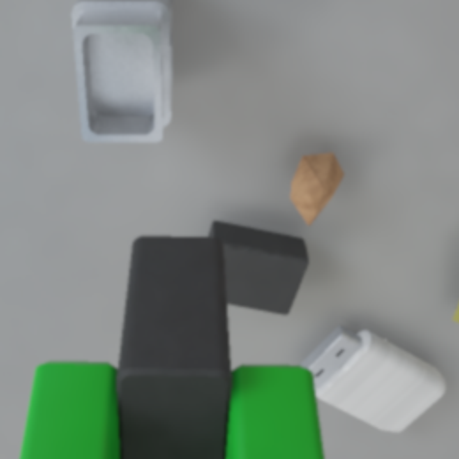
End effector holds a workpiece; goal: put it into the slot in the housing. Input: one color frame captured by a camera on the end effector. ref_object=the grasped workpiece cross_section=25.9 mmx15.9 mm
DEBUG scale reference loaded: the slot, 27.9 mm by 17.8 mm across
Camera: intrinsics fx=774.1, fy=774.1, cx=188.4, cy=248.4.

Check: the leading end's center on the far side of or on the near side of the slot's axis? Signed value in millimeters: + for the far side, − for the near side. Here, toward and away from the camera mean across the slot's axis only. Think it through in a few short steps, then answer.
Leading end at (176, 294), slot at (119, 86)
Gap along the axis ≈ 78.6 mm
Pushed straight in, it lands at (181, 113)
Its miss has a component of 19.2 px to the far side
Scale that way ≈ 3.56 px/mm
Offset = 19.2 / 3.56 = 5.4 mm
Answer: 5.4
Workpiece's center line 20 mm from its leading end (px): (174, 370)
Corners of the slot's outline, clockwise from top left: (80, 33), (152, 33), (155, 135), (88, 135)
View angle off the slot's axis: 23 degrees
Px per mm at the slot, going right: 3.9
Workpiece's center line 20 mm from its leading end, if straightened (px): (174, 370)
